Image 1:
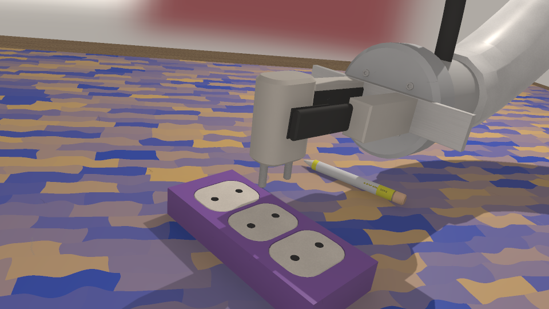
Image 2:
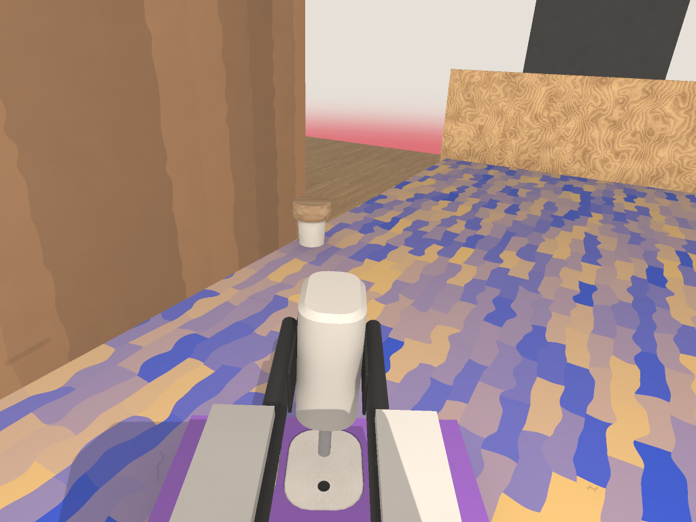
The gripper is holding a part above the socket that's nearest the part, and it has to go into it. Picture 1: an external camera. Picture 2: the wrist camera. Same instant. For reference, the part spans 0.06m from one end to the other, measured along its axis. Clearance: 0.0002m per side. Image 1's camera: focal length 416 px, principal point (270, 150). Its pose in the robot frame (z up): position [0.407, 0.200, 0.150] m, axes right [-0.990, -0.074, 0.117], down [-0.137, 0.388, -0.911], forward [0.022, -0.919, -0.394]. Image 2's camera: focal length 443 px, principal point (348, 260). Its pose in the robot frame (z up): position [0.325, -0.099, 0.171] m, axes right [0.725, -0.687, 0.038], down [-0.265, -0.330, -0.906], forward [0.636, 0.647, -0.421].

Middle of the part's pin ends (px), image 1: (274, 182)
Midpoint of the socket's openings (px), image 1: (263, 220)
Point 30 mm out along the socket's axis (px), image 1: (269, 173)
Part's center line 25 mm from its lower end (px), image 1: (279, 140)
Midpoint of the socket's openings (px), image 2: (324, 465)
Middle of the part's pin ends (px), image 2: (325, 432)
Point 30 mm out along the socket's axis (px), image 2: (325, 409)
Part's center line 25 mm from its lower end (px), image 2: (328, 379)
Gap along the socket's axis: 23.4 mm
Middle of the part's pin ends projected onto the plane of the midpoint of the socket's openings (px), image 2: (324, 476)
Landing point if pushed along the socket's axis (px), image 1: (269, 217)

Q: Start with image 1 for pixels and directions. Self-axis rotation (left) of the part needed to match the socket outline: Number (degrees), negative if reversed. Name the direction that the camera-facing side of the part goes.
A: -1

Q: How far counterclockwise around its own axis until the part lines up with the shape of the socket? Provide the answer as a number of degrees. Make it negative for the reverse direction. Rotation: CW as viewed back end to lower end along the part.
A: 1

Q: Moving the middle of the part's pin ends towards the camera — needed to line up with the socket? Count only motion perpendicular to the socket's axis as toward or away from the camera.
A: Yes

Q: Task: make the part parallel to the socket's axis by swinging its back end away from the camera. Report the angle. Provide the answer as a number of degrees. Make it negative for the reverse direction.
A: -1
